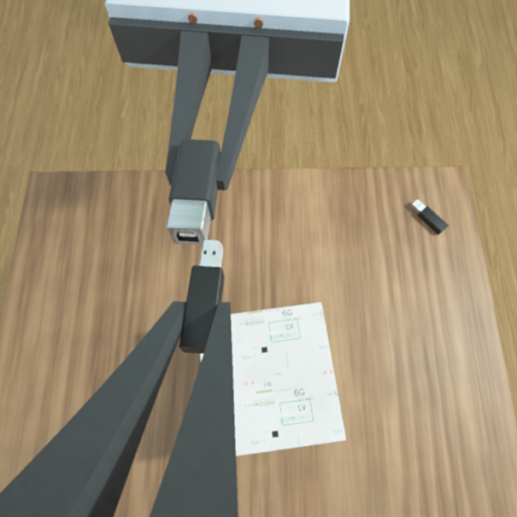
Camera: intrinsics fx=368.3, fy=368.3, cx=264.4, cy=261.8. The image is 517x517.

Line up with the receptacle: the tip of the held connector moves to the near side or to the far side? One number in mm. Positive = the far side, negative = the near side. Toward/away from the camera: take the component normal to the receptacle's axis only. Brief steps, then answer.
Leading end at (212, 244), receptacle at (187, 236)
Gap along the axis ≈ 1.3 mm
Pushed straight in, it lands at (212, 241)
Its miss has a component of 0.6 px to the far side
Scale that way ≈ 1.18 px/mm
Offset = 0.6 / 1.18 = 0.5 mm
So: -0.5
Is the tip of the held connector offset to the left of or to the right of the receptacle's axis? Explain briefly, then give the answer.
Leading end at (212, 244), receptacle at (187, 236)
Gap along the axis ≈ 1.3 mm
Pushed straight in, it lands at (212, 241)
Its miss has a component of 26.1 px right
Scale that way ≈ 2.53 px/mm
Offset = 26.1 / 2.53 = 10.3 mm
So: right
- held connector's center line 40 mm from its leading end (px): (198, 342)
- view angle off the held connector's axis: 62°
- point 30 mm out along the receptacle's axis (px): (174, 308)
